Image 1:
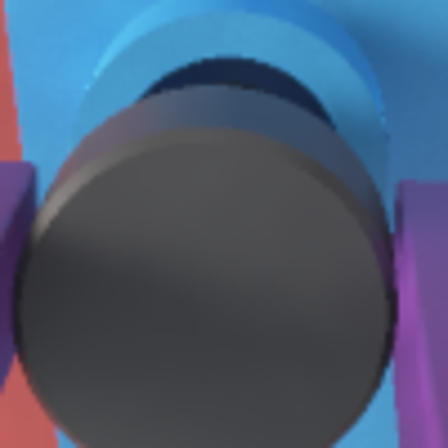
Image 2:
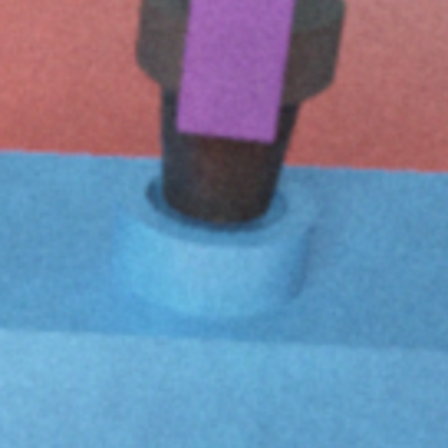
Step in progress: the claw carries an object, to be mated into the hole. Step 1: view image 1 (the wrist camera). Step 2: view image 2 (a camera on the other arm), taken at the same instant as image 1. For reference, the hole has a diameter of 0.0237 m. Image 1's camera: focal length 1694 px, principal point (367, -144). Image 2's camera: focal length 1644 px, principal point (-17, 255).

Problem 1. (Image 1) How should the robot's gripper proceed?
It's lined up and straight, so guide it straight in.
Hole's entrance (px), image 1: (228, 167)
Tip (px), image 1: (228, 167)
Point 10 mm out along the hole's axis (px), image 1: (223, 201)
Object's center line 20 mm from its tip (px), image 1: (216, 241)
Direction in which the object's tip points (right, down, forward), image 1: [-0.03, -0.16, 0.99]
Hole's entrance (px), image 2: (216, 198)
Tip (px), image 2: (216, 197)
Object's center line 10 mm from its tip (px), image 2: (223, 143)
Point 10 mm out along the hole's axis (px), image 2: (223, 144)
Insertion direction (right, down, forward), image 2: [-0.05, 0.87, 0.49]
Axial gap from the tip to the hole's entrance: 0.2 mm
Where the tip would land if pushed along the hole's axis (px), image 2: (216, 198)
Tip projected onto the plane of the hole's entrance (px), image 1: (228, 167)
